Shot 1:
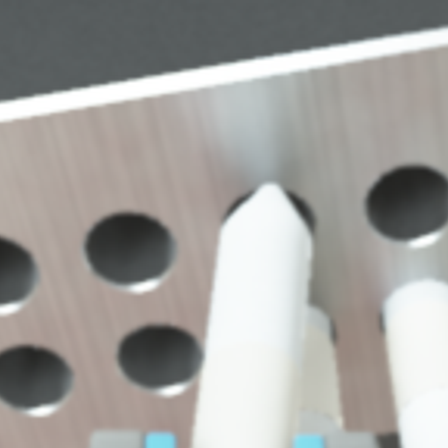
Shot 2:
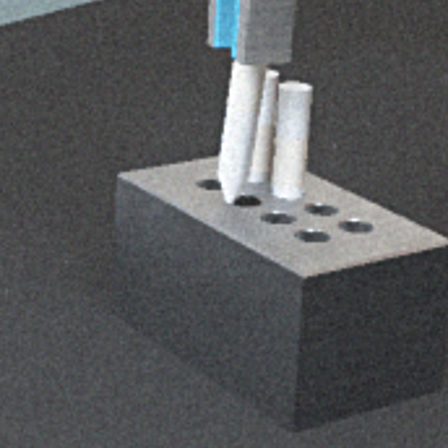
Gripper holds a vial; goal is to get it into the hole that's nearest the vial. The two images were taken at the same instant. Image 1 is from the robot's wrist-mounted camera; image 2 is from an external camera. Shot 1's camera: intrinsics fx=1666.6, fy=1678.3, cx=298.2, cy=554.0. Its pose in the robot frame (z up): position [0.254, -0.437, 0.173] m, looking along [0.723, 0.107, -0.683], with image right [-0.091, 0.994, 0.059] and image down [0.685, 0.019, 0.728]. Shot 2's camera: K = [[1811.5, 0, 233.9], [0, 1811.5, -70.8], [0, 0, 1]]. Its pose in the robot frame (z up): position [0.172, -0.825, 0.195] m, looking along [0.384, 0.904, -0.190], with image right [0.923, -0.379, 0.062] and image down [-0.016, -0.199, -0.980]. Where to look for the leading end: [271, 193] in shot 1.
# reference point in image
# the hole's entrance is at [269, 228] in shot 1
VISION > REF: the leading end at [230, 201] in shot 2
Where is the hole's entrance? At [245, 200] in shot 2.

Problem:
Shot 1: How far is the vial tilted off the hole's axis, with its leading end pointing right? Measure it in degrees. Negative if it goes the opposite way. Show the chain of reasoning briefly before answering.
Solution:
Leading end at [271, 193]
30 mm back along its center line: [248, 412]
If it were straight, that would be at [288, 405]
The difference has a component of 41.0 px left
At about 12.06 px/mm, that's 41.0 / 12.06 = 3.4 mm
Its back end leans asin(3.4 / 30) = 7° that way, so its leading end points right
Final answer: +7
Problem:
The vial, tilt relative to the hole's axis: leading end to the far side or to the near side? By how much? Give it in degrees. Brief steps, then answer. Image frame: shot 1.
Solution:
Leading end at [271, 193]
30 mm back along its center line: [248, 412]
If it were straight, that would be at [288, 405]
The difference has a component of 5.5 px to the far side
At about 9.07 px/mm, that's 5.5 / 9.07 = 0.6 mm
Its back end leans asin(0.6 / 30) = 1° that way, so its leading end points to the near side
Final answer: near side, 1 degree
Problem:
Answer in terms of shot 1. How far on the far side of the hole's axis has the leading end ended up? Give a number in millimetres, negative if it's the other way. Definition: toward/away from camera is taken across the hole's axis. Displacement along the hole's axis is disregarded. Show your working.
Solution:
Shot 1: leading end at [271, 193], hole at [269, 228]
Shot 2: leading end at [230, 201], hole at [245, 200]
Let g be the gap along the axis, d the offset away from shot 1's camera, and s the offset to the right in shot 1
s ≈ 0.4 mm
In shot 1 it looks -3.3 mm out along the axis: 0.59 g + 0.81 d = -3.3
In shot 2 it looks -0.4 mm out along the axis: 0.94 g + 0.18 d + 0.28 s = -0.4
Solving: g = 0.3 mm, d = -4.3 mm
Final answer: -4.3
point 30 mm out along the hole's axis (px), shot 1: [286, 441]
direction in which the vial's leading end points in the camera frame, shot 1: [0.05, -0.75, 0.66]
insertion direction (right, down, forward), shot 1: [-0.06, -0.73, 0.68]
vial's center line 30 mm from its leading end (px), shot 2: [246, 91]
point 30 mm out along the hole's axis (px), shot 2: [252, 87]
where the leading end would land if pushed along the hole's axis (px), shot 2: [230, 202]
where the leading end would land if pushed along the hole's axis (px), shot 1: [271, 191]
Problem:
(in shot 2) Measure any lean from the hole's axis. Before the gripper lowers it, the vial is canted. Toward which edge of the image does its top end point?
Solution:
Right
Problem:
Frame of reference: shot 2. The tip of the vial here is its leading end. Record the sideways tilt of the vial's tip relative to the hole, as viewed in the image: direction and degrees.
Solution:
Left, 4°
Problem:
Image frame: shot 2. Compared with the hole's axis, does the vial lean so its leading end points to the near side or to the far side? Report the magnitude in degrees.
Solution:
far side, 5 degrees
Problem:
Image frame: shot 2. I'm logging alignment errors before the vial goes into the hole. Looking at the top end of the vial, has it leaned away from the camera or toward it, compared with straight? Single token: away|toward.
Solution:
toward
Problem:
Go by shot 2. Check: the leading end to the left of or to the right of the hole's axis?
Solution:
left
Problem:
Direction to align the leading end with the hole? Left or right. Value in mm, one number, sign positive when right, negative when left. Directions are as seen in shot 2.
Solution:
+3.8
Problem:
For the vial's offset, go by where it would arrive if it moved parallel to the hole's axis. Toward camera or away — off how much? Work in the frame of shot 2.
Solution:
1.9 mm toward the camera.
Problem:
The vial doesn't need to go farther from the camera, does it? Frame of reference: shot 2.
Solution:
Yes, it does.
